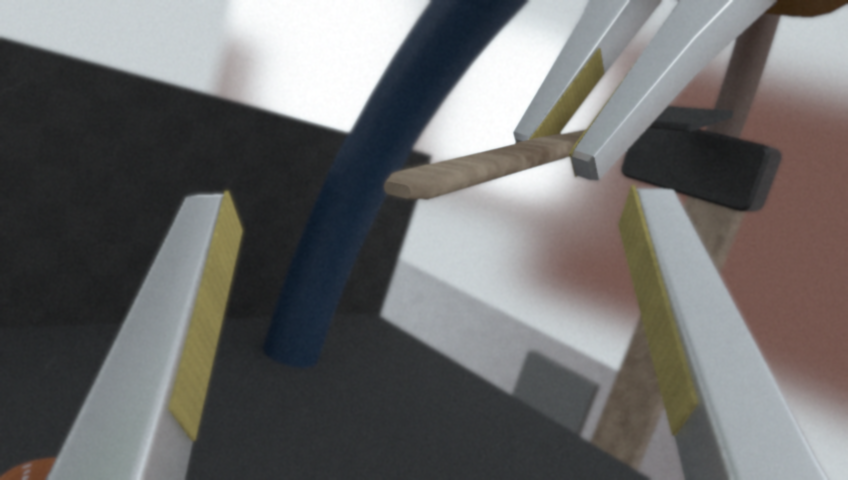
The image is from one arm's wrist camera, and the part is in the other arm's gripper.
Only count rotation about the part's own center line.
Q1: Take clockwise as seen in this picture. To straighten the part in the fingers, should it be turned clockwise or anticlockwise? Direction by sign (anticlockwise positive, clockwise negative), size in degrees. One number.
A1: -9
